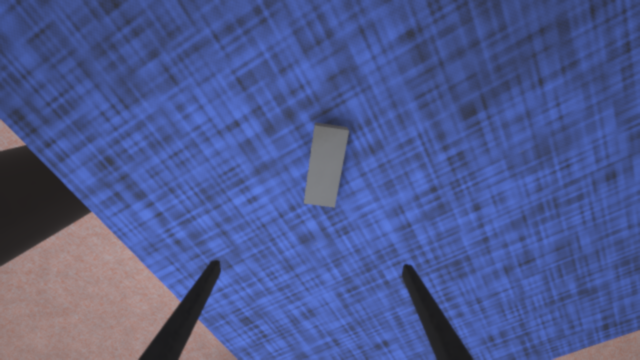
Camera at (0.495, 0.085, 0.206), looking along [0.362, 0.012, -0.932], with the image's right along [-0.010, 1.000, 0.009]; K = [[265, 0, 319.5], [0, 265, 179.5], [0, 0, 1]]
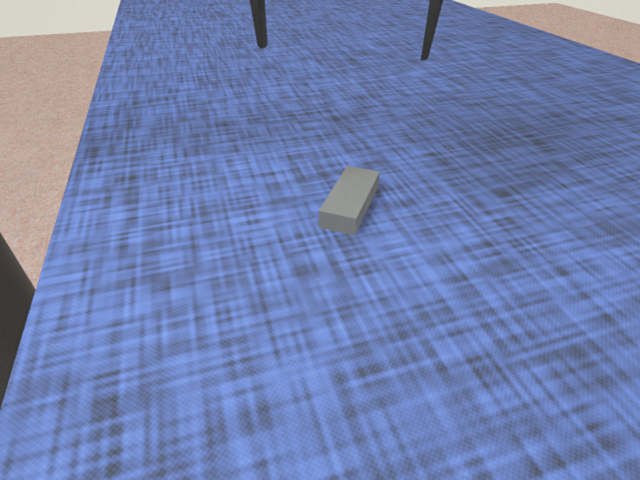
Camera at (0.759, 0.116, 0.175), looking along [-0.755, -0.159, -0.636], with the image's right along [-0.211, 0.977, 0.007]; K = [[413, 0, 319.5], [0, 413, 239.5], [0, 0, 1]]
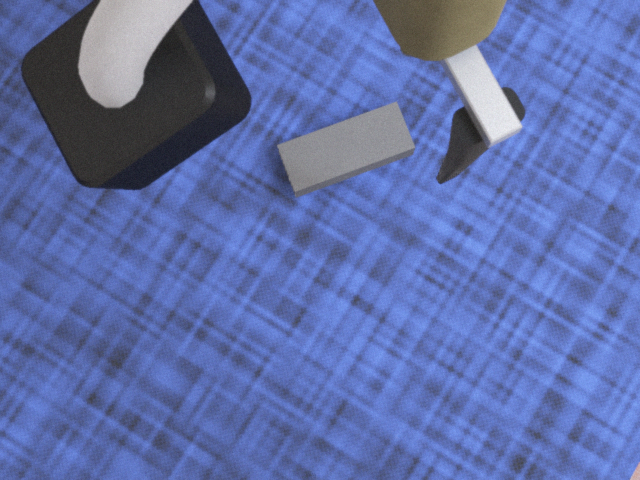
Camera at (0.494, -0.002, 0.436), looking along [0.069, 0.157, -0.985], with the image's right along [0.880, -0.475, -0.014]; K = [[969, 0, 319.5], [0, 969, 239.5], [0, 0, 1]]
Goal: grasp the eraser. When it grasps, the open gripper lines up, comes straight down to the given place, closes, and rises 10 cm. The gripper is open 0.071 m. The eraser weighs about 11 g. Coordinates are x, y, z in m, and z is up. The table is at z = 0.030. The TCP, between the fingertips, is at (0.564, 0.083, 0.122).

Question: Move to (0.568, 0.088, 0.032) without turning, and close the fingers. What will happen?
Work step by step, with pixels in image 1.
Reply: Open fingertips: (271, 185) and (371, 188)
Their height above the table: 0.002 m
Way in: clear.
The fingers overlap it by 0.009 m from their tips.
Width at the pads: 0.021 m
Once gripped, the pads press on it about 5° from head-on.
Weight: about 11 g
Center of mass: (325, 166), 0.017 m horizontally from the middle of where it's gripped
The pads can hold that.
Answer: It's held firmly, and lifts cleanly.
